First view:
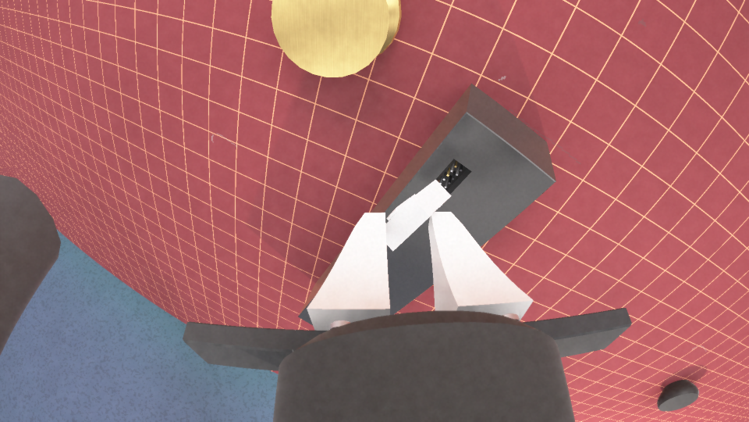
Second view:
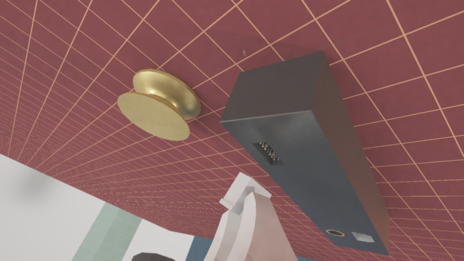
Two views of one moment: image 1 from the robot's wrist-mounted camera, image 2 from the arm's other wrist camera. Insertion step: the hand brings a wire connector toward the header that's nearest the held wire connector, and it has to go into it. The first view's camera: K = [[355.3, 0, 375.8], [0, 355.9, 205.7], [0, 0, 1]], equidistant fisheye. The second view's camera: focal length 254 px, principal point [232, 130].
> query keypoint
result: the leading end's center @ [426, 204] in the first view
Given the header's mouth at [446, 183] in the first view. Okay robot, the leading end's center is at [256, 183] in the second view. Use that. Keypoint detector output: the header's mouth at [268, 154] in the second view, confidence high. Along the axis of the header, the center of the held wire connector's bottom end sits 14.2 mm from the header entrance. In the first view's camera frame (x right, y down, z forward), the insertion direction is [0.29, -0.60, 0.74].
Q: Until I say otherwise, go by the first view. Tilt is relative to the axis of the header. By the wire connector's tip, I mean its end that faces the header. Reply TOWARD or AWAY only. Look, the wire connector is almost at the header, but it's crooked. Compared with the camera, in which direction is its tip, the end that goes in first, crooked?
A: AWAY
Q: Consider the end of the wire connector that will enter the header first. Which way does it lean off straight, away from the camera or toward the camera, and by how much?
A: Away from the camera, 5°
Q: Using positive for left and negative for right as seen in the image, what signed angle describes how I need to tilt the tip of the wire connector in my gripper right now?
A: 20°
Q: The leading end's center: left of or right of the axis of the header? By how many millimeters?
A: 4.8 mm left
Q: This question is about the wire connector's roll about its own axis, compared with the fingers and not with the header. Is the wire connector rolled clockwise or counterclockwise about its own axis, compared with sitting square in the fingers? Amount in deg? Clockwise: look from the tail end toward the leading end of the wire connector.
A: 35 degrees clockwise
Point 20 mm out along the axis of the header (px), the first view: [438, 216]
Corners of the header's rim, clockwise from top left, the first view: [453, 158], [471, 171], [439, 206], [422, 194]
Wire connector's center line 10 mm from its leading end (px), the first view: [412, 216]
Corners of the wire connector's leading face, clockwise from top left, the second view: [240, 171], [251, 177], [272, 194], [260, 188]
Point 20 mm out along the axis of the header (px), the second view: [258, 192]
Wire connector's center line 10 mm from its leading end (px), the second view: [245, 201]
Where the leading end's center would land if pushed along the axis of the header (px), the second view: [264, 157]
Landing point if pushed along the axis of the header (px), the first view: [433, 182]
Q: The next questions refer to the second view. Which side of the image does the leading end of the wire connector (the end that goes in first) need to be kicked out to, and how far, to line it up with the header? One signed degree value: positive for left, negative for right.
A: 15°
